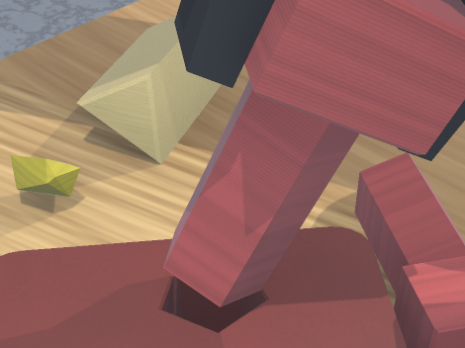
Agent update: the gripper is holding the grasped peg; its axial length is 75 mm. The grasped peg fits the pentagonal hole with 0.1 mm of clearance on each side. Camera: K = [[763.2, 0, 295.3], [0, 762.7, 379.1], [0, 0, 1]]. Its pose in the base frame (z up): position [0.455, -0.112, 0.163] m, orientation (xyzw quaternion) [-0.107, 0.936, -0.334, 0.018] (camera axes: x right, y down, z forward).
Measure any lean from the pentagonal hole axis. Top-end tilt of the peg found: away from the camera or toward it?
The top end is tilted 2.2° away from the camera.
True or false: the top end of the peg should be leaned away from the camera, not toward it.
False
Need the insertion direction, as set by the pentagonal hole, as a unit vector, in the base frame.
[0.00, 0.00, -1.00]
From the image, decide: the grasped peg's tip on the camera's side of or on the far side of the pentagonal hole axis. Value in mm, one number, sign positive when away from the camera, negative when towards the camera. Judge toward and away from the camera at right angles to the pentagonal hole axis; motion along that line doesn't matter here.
0
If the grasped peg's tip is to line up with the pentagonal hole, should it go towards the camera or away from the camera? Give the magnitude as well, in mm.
0 mm
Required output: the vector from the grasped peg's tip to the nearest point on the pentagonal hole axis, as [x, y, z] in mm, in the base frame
[0.0, 0.0, 0.0]
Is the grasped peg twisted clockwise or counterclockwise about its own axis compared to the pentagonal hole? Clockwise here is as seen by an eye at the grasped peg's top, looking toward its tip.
counterclockwise
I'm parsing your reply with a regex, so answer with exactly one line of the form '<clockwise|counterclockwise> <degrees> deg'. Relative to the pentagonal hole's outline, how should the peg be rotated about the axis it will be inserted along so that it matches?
clockwise 3.4 deg
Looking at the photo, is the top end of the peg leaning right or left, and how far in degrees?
Right, 26.1°
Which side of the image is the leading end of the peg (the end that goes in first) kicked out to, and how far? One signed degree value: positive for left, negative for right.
26.1°
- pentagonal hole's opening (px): [212, 291]
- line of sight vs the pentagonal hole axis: 45.7°
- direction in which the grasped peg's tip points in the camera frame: [-0.47, 0.62, 0.63]
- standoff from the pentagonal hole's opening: 8 mm
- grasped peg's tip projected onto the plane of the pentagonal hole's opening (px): [212, 291]
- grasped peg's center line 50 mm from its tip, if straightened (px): [197, 64]
